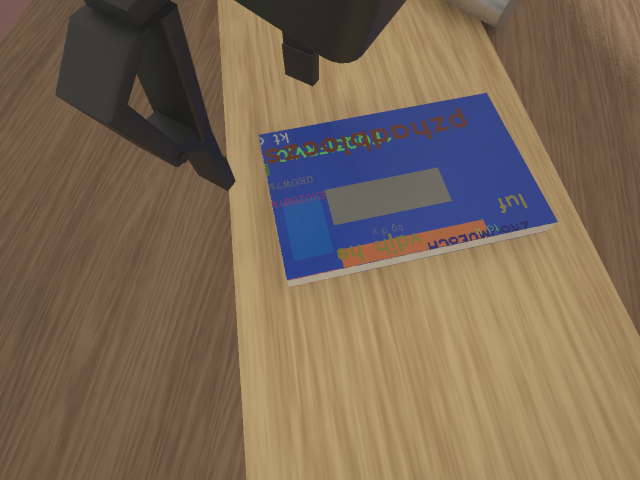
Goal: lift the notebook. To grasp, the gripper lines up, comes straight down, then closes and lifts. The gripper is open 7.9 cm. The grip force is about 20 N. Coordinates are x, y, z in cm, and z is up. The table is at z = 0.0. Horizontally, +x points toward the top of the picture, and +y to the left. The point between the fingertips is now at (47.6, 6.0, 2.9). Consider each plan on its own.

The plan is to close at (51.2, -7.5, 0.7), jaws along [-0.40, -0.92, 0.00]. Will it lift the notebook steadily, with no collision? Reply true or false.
false

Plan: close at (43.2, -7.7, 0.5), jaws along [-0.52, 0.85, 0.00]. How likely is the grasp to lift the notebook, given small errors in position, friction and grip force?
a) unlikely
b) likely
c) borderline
a

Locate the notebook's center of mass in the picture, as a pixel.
(396, 181)
